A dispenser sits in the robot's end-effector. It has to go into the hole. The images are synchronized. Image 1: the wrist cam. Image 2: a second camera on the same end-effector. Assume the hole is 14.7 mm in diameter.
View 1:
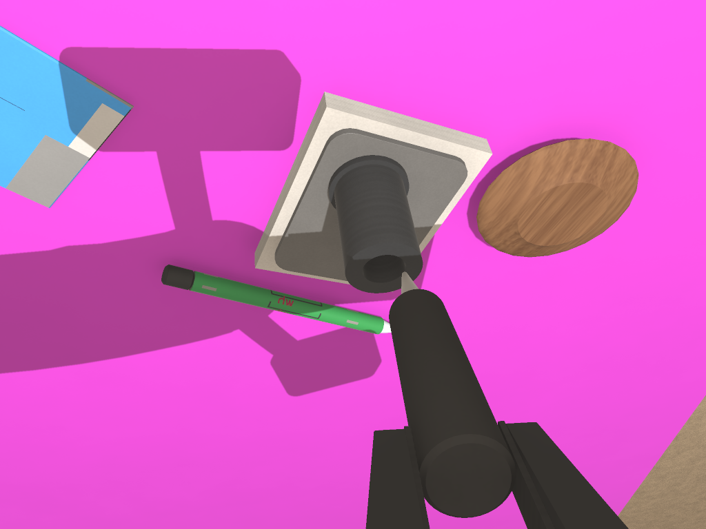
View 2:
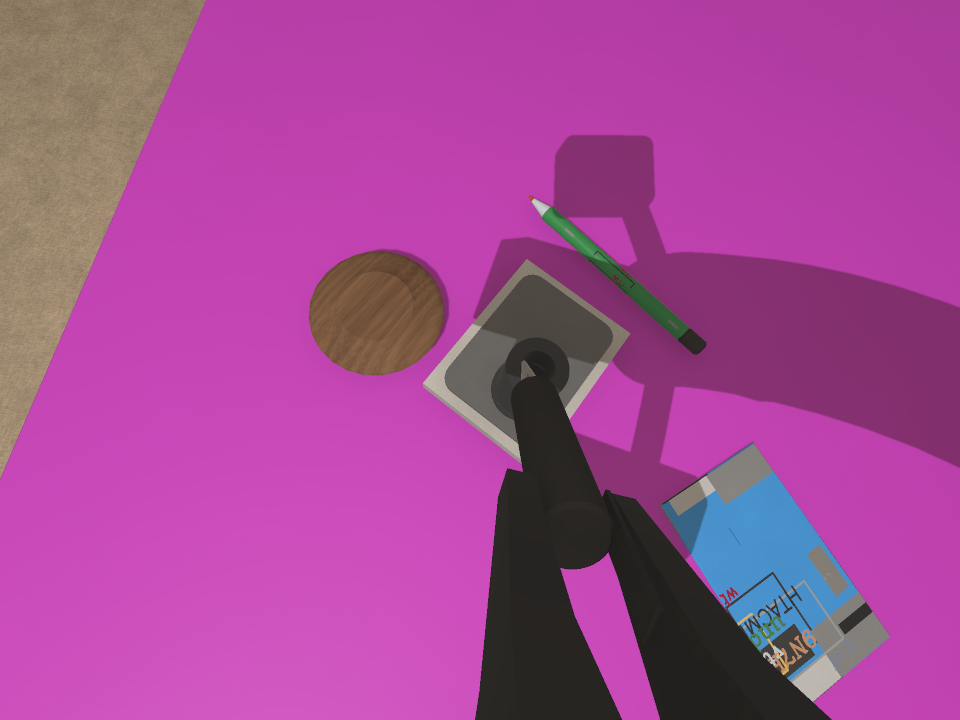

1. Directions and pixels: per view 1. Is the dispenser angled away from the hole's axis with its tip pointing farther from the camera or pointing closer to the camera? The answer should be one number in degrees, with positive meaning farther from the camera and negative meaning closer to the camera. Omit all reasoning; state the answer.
34.1
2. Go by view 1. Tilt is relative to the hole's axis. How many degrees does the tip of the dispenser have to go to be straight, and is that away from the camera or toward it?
34.1°, toward the camera
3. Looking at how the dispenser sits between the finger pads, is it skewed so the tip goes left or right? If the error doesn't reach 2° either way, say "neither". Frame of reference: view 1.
neither
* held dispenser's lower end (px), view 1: (404, 274)
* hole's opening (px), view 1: (384, 269)
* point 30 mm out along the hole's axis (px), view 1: (398, 344)
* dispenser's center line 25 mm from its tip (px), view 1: (412, 299)
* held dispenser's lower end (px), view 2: (523, 362)
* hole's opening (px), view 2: (537, 368)
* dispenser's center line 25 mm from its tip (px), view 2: (530, 384)
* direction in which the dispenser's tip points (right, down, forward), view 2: [-0.01, -0.28, 0.96]
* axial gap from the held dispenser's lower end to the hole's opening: 3.4 mm
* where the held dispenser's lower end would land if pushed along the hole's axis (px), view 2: (522, 364)
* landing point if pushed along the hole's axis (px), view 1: (402, 266)
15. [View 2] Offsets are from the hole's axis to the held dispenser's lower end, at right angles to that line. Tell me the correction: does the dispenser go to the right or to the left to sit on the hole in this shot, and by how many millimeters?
To the right, 6.3 millimeters
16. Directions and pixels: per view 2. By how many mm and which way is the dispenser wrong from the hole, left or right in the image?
6.3 mm left
